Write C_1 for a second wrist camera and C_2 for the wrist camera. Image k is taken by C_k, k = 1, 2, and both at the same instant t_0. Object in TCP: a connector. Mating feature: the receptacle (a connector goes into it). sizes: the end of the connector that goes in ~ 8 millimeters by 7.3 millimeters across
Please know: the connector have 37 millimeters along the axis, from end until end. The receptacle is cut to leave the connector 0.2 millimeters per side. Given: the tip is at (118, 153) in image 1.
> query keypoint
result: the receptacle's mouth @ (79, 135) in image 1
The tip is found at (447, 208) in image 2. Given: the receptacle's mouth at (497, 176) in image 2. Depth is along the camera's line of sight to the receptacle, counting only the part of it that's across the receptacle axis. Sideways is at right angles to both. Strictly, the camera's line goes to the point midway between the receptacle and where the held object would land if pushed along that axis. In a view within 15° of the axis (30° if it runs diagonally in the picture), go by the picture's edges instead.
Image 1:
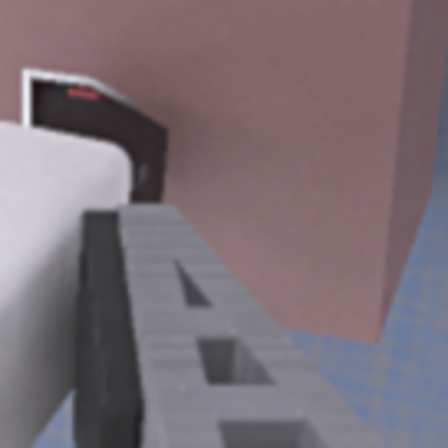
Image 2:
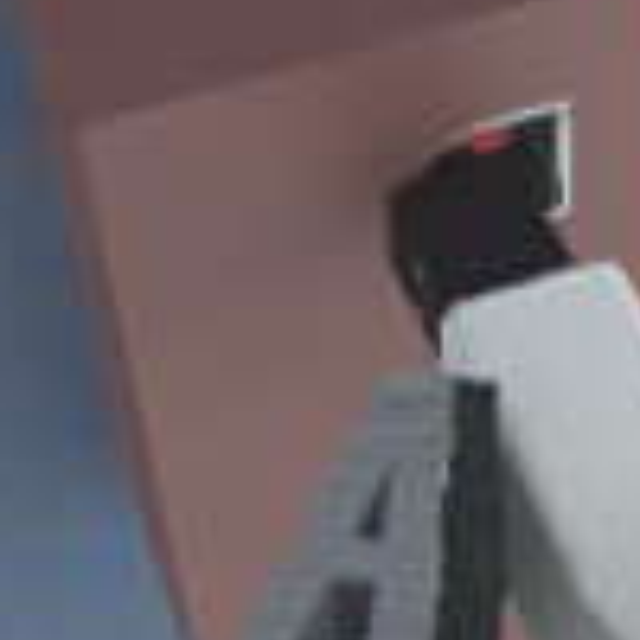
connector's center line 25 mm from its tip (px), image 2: (624, 545)
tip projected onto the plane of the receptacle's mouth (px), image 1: (124, 145)
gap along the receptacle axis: 1 mm

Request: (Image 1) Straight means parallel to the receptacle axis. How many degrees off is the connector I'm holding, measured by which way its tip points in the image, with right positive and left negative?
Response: 2°

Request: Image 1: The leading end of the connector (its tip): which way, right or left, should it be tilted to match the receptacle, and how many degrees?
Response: Left, 2°
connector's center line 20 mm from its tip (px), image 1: (6, 281)
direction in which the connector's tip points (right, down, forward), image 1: [0.42, -0.40, 0.82]
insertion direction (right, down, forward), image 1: [0.38, -0.41, 0.83]
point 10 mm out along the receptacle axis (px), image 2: (557, 303)

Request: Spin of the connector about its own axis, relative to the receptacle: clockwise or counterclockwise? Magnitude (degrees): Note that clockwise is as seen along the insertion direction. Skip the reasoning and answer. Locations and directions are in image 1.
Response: clockwise, 2°

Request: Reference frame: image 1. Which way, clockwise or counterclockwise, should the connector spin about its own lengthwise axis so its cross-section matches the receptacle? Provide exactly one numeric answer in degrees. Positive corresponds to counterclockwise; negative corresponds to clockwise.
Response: 2
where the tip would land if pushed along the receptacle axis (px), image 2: (439, 190)

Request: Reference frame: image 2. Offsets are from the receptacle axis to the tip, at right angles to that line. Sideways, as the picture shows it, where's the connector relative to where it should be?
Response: Too far left

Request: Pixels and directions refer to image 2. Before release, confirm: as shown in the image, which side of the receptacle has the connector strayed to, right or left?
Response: Left
